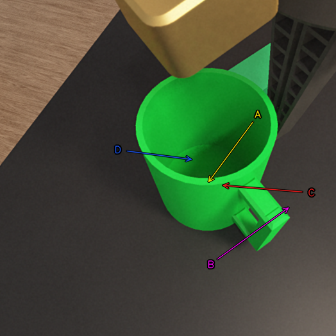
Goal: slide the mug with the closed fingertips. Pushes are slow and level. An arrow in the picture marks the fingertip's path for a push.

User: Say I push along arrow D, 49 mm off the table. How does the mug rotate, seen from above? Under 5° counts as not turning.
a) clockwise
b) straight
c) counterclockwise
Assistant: b
